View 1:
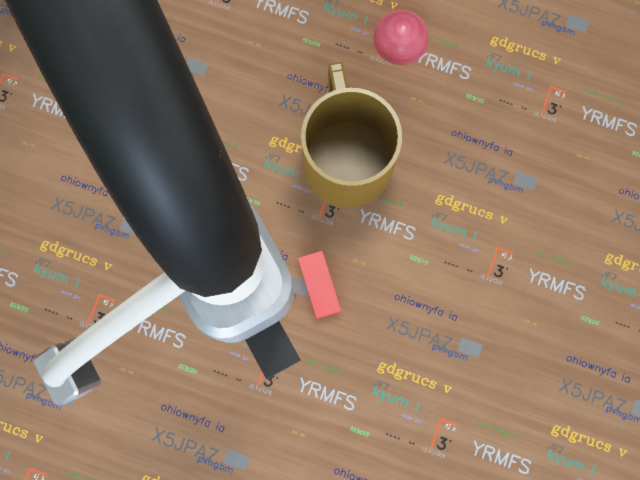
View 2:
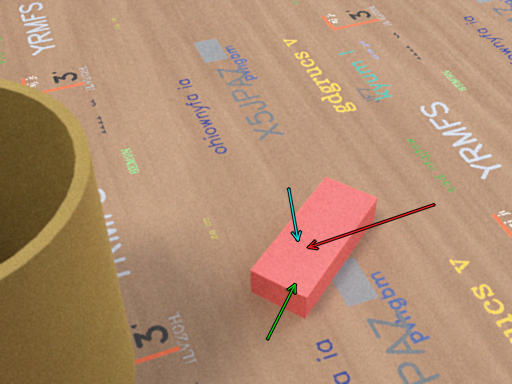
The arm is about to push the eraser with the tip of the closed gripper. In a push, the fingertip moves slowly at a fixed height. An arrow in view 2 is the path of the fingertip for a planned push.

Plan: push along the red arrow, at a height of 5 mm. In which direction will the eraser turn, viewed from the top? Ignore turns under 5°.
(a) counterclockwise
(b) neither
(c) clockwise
a
